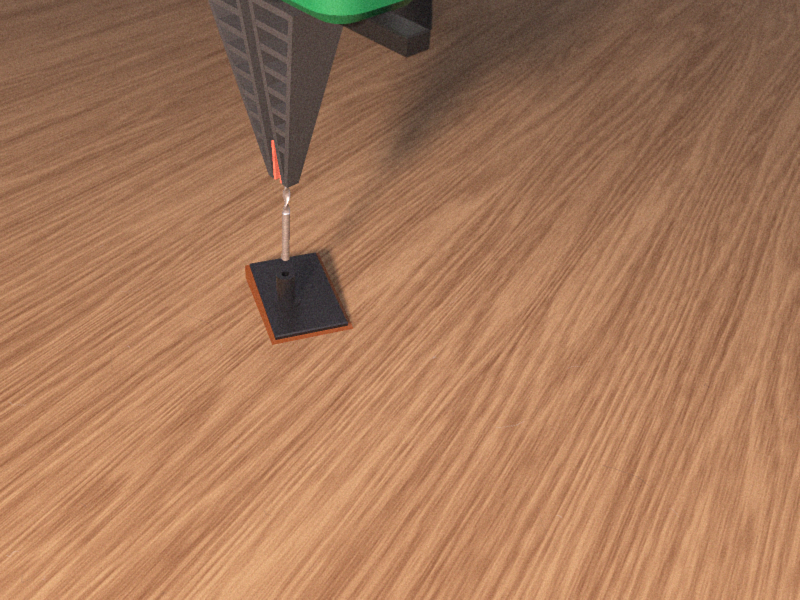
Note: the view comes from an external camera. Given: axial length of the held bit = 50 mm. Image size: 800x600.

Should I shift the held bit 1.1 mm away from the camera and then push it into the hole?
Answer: No. Swing the held bit's back end 3° left, pivoting on its leading end. Then make that move, and guide it straight in.

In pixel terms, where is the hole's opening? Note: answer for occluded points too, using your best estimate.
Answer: [285, 273]

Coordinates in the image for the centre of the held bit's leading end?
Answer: [285, 259]

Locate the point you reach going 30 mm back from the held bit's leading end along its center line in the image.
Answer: [286, 195]

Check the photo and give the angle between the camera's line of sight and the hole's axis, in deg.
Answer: 51°

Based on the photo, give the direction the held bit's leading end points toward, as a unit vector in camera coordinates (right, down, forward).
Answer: [-0.10, 0.78, 0.62]

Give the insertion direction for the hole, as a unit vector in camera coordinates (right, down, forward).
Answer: [-0.05, 0.76, 0.65]

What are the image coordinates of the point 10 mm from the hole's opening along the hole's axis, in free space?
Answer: [284, 254]

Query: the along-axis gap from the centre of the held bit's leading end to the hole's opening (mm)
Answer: 8.4 mm

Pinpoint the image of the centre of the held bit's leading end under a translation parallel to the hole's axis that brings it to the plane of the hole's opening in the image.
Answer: [286, 275]

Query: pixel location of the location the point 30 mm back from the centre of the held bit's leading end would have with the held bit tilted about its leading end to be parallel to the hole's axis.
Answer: [282, 196]

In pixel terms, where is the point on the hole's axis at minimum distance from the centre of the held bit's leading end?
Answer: [284, 257]
